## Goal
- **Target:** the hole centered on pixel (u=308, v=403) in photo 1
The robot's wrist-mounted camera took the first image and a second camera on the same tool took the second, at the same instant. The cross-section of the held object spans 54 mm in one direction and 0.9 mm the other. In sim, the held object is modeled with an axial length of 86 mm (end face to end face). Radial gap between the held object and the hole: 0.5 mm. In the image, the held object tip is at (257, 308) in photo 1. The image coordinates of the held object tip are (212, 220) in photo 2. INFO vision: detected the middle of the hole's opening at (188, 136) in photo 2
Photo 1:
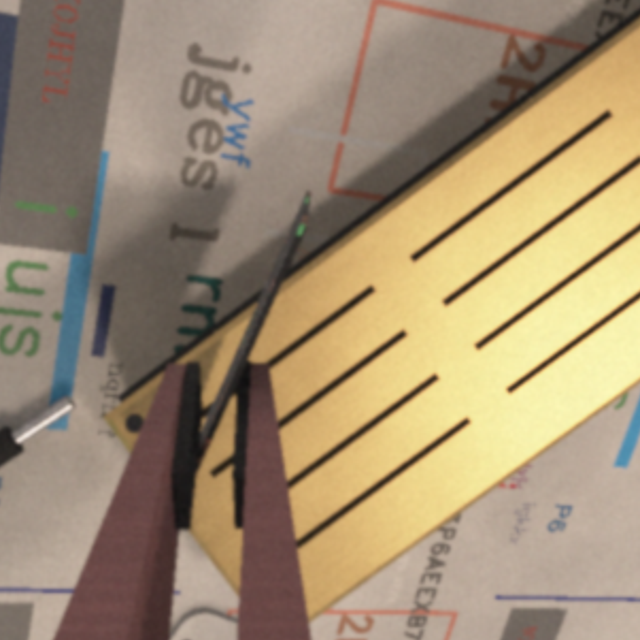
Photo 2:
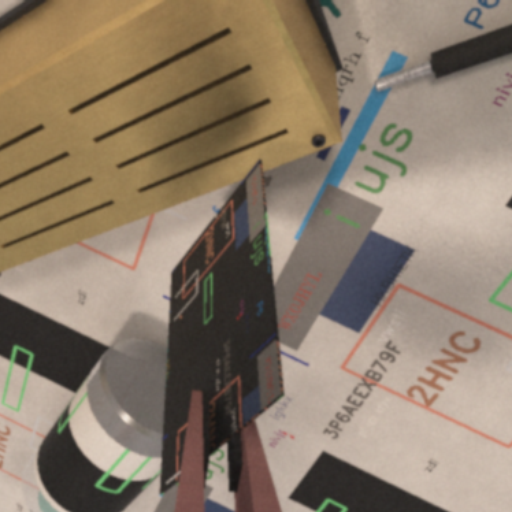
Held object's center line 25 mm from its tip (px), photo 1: (249, 330)
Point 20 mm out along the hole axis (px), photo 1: (311, 415)
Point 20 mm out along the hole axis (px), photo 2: (183, 181)
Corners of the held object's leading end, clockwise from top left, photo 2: (256, 161), (259, 163), (175, 269), (173, 268)
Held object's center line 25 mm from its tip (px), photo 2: (213, 273)
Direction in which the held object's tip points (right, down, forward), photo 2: [0.05, -0.75, 0.66]
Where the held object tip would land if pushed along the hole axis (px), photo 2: (214, 191)
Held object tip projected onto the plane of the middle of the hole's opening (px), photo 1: (258, 307)
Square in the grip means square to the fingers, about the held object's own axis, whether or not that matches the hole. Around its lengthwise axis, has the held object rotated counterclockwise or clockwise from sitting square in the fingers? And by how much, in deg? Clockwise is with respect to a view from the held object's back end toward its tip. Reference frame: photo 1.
25° clockwise
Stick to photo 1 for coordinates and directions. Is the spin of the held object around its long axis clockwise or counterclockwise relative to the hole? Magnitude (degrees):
29° counterclockwise
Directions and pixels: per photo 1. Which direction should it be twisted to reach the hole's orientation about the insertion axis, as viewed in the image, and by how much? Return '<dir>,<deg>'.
clockwise,29
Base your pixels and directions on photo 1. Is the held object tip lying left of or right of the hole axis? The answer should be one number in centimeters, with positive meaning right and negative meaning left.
-1.13
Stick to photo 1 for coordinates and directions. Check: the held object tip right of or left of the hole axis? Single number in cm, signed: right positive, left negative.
-1.13
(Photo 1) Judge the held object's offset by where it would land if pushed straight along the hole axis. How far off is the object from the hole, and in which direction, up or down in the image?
21.9 mm up
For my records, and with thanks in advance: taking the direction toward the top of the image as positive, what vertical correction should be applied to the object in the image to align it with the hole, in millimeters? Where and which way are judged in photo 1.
-21.9 mm
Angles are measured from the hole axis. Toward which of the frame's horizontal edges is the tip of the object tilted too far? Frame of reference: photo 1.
Toward the top edge
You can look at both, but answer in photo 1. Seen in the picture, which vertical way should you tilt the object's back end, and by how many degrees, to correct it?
Up, 8°
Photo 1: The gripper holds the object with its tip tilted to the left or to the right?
The tip is tilted to the right.
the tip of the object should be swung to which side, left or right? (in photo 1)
left
